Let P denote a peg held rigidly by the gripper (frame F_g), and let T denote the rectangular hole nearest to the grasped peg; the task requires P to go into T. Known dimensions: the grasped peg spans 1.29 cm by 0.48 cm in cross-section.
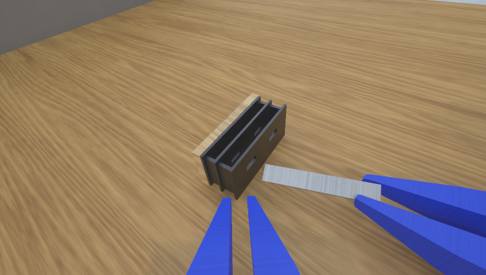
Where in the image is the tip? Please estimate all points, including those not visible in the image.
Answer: (264, 172)
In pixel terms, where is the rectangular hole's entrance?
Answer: (251, 162)
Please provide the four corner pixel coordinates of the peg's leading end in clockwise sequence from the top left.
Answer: (265, 163), (266, 165), (262, 181), (262, 180)
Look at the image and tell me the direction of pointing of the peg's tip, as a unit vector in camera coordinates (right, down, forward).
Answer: [-0.95, -0.15, 0.27]
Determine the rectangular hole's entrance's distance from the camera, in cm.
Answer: 18.6 cm
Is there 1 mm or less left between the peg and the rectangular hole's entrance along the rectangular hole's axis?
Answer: No
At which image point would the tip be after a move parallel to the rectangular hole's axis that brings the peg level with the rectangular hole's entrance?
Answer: (248, 165)
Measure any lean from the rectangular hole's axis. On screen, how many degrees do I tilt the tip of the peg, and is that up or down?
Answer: 14°, up
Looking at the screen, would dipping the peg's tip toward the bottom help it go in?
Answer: No
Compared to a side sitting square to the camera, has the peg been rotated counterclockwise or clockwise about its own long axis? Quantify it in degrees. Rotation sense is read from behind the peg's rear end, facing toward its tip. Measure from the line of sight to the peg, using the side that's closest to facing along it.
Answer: Hard to tell from this view: somewhere between 22° clockwise and 6° counterclockwise. A closer look or another angle would help.
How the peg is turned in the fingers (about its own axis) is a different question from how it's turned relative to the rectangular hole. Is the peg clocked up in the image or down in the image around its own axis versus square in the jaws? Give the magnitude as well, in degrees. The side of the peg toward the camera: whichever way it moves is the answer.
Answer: Hard to tell from this view: somewhere between 2° down and 30° down. I'd look again from closer, or from another side.
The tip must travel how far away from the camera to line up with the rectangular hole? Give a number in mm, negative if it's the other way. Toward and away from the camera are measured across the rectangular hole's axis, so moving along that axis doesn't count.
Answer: 2.9
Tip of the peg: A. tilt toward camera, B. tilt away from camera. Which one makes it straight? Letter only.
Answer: B
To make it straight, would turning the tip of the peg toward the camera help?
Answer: No
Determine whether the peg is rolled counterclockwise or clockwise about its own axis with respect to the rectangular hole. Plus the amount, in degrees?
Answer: Hard to tell from this view: somewhere between 2° counterclockwise and 30° counterclockwise. A closer look or another angle would help.
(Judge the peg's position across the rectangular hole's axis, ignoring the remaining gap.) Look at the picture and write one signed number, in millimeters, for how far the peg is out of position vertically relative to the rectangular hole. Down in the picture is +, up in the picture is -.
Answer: +3.0 mm
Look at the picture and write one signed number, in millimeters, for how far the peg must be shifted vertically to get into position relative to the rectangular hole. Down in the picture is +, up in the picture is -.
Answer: -3.0 mm
